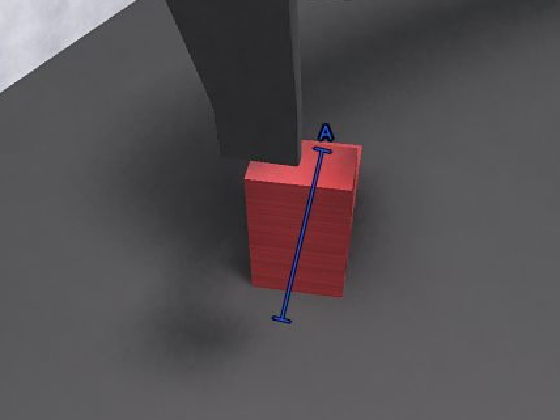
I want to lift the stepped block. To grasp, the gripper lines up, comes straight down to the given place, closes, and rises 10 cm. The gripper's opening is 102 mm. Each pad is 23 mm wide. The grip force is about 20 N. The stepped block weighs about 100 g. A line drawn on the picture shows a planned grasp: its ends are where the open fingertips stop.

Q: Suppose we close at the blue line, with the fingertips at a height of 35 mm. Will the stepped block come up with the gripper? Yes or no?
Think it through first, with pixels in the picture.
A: Open fingertips: (281, 319) and (322, 150)
Way in: clear.
The fingers overlap it by 31 mm from their tips.
Width at the pads: 26 mm
Once gripped, the pads press on it head-on.
Weight: about 100 g
Center of mass: (307, 209), 17 mm horizontally from the middle of where it's gripped
The pads can hold that.
Answer: Yes
